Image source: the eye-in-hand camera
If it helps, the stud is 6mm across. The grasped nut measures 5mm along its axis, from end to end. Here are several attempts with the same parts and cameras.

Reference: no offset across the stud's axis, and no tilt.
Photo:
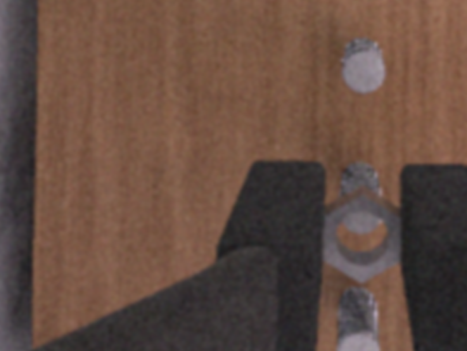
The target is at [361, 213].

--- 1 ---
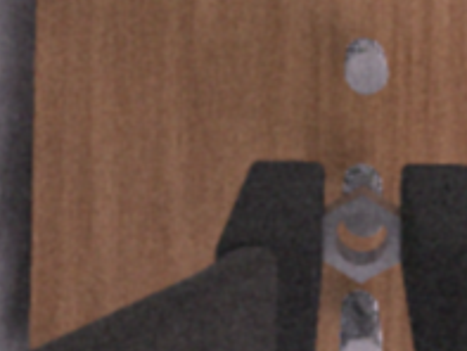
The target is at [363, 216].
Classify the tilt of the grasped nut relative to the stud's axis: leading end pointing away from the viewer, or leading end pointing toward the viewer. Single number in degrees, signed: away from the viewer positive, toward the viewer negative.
0.0

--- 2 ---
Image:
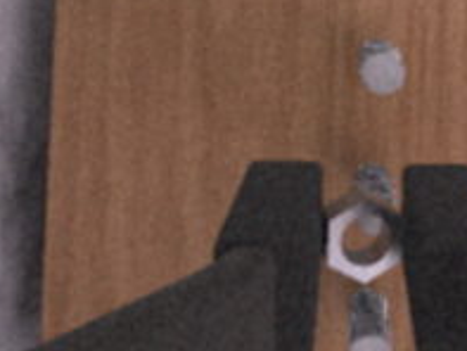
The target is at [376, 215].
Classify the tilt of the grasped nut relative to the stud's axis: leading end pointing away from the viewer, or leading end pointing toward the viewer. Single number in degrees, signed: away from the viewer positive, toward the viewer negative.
-5.6

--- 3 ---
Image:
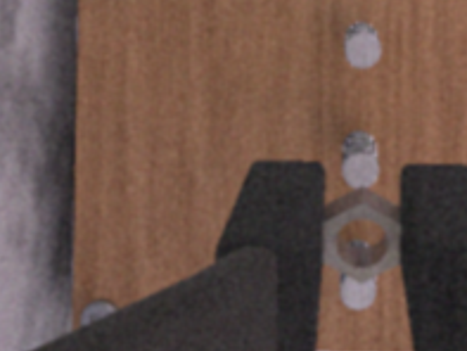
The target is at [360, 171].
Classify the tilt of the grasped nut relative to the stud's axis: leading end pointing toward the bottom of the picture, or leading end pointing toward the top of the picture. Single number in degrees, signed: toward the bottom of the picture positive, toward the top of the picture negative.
-10.4

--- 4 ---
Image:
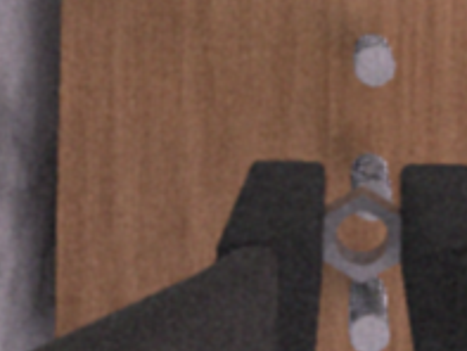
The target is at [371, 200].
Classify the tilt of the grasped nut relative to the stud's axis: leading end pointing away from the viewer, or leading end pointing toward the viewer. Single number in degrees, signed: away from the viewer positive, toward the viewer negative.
0.0

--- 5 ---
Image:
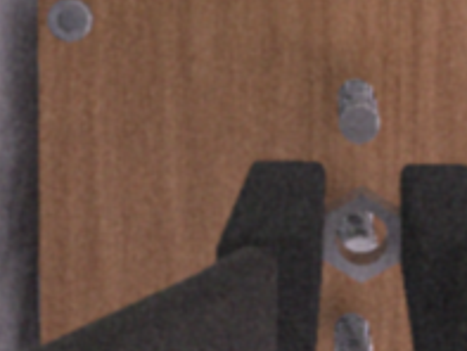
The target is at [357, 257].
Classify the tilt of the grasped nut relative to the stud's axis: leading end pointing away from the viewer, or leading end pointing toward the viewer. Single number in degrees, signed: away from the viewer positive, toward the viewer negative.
3.8

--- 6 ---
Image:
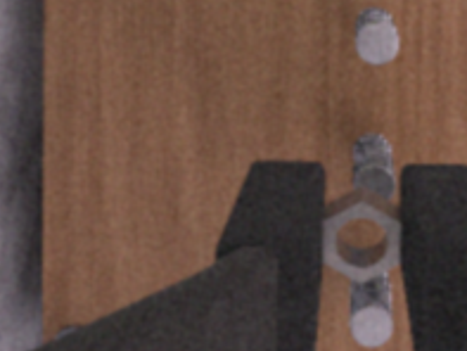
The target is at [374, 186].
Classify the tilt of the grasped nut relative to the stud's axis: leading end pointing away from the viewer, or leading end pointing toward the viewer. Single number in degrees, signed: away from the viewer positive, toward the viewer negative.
-6.2
